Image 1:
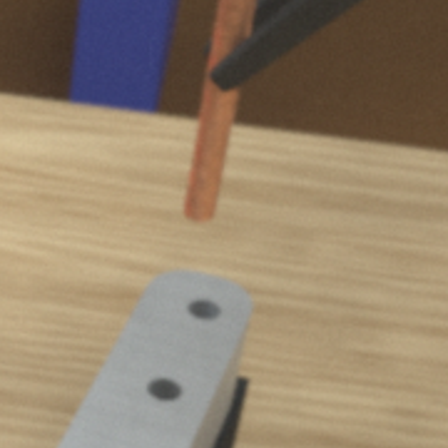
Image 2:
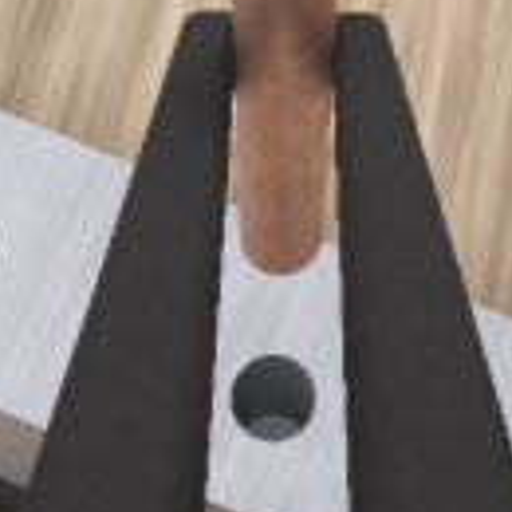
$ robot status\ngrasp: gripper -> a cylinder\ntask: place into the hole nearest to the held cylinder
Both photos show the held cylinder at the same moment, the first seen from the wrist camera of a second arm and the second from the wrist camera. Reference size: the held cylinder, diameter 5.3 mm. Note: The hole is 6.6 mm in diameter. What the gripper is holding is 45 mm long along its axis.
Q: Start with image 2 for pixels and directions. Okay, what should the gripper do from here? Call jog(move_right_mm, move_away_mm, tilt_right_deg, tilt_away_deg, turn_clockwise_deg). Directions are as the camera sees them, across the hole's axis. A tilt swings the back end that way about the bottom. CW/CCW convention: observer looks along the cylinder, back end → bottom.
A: jog(-0.4, 0.4, 0, 0, 0)
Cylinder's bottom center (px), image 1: (198, 215)
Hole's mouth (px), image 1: (164, 389)
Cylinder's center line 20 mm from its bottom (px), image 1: (218, 107)
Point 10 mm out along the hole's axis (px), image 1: (172, 347)
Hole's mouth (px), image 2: (273, 398)
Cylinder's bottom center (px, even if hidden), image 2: (281, 237)
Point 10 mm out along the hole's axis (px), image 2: (273, 359)
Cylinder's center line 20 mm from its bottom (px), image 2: (283, 117)
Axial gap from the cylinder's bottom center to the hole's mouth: 37.6 mm
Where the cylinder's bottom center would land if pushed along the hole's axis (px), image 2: (278, 403)
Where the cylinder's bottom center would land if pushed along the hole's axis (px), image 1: (166, 388)
